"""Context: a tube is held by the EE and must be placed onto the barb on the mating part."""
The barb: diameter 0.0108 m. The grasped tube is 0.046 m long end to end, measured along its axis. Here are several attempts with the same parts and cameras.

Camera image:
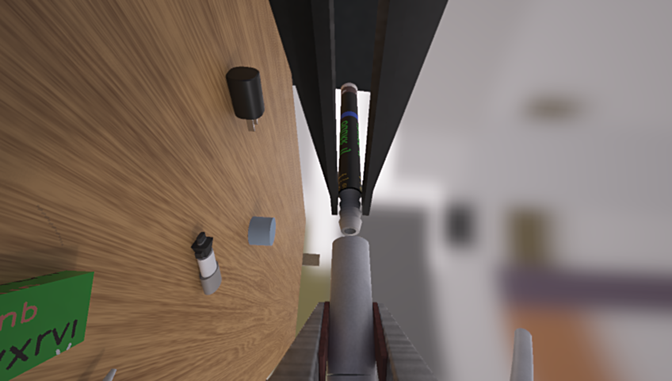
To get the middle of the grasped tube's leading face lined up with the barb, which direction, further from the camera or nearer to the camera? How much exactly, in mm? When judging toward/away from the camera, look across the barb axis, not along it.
0.0 mm

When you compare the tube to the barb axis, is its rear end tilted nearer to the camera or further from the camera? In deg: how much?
0°

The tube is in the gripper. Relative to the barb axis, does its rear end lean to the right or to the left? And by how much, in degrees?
0°

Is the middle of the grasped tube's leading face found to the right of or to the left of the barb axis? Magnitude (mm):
0.0 mm

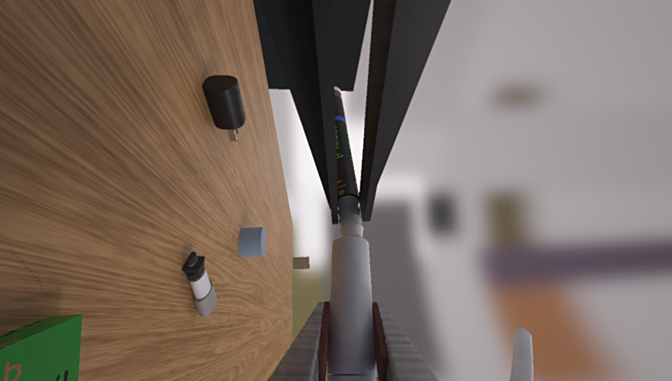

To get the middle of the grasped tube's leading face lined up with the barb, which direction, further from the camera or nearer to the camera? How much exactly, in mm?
0.7 mm further

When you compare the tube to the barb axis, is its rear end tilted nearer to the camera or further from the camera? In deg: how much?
1° nearer

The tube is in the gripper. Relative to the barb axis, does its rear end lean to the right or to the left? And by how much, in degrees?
6° left

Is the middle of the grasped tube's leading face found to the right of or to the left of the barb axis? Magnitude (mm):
1.4 mm left
